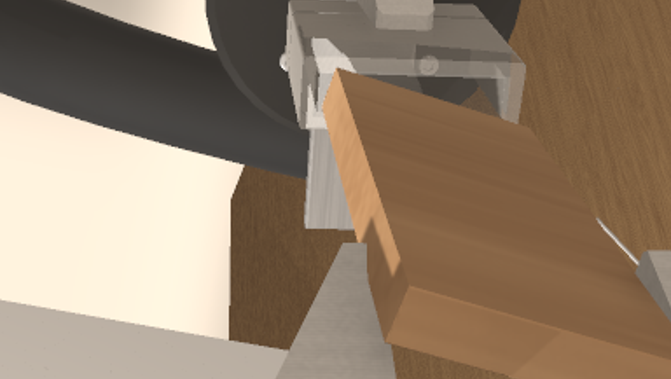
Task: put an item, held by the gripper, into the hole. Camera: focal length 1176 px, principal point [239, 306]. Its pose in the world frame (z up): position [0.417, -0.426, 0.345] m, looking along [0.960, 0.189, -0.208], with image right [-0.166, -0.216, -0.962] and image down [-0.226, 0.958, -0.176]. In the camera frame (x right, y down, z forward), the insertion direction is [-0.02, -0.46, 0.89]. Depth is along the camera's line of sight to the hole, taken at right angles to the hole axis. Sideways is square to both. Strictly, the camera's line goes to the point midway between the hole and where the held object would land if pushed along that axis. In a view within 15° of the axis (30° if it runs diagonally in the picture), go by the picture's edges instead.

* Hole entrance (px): [411, 96]
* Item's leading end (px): [426, 116]
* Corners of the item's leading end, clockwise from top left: [336, 66], [529, 127], [512, 165], [321, 106]
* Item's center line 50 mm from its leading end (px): [491, 246]
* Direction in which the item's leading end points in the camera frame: [-0.02, -0.46, 0.89]
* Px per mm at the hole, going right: 5.6
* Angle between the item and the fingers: 18°
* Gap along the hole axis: 24.4 mm
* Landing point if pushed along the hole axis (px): [404, 73]
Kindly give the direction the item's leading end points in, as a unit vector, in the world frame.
[0.96, -0.27, -0.08]
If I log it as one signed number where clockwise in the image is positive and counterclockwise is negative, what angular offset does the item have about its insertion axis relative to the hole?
16°
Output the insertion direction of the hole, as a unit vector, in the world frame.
[0.96, -0.27, -0.08]
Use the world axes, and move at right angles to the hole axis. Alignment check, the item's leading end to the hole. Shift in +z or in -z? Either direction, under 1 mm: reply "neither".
-z
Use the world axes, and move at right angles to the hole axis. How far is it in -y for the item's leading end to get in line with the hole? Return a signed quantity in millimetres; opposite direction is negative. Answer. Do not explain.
-3.7
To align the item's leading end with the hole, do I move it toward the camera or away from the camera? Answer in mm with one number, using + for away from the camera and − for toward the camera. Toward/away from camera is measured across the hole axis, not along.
4.6
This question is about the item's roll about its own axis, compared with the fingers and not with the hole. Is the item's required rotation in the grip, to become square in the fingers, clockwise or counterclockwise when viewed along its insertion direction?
Counterclockwise
